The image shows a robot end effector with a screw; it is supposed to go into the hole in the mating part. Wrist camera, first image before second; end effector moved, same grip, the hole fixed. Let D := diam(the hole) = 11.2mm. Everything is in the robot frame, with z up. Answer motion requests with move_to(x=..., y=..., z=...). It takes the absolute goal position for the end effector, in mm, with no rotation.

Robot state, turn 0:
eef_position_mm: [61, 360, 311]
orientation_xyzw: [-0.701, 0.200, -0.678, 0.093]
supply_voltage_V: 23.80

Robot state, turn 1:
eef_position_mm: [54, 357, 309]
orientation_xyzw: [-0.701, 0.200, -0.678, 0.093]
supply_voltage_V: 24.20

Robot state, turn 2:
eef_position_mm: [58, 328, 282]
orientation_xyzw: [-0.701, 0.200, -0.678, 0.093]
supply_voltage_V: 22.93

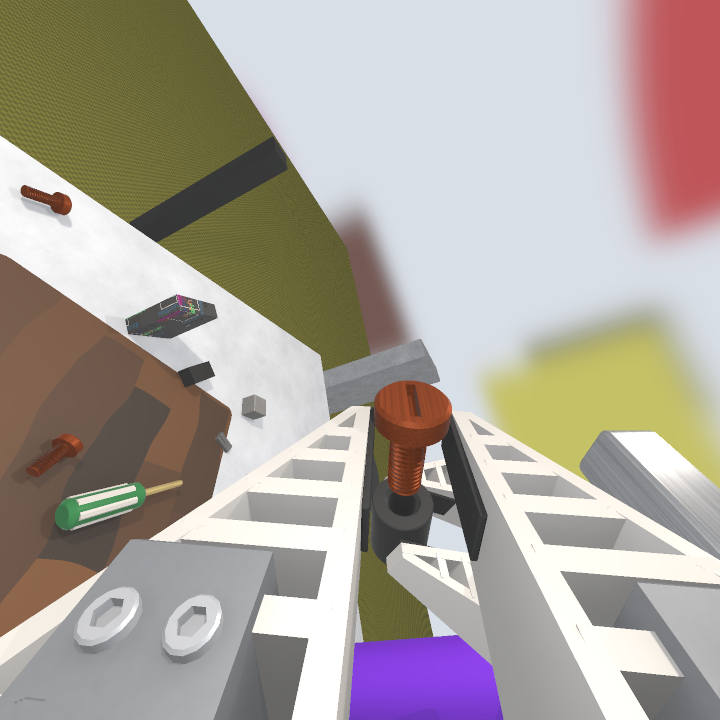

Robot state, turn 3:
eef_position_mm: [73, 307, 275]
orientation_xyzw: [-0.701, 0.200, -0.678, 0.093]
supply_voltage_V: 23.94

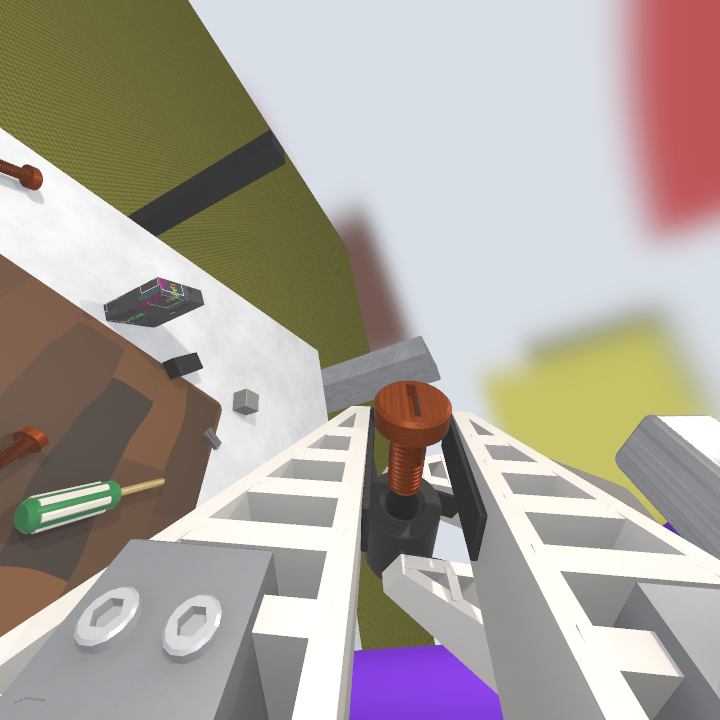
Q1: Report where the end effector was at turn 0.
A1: [61, 360, 311]
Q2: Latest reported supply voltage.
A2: 23.94 V
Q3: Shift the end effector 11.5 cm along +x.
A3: move_to(x=188, y=307, z=275)
